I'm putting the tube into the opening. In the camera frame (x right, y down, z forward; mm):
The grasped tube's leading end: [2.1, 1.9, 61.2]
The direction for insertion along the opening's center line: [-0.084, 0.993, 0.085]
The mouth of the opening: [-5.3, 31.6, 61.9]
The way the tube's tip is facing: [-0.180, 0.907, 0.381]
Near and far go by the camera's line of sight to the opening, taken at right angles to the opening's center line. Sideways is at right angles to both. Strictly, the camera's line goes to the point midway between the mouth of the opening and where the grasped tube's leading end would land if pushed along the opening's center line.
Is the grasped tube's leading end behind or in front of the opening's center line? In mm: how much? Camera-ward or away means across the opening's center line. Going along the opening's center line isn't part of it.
2 mm behind
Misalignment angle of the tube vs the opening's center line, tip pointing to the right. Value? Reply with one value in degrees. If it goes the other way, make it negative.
-6
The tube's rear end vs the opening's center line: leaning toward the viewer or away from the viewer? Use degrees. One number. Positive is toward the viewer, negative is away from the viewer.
18
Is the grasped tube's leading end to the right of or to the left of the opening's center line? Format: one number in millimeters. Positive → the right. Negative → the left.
5
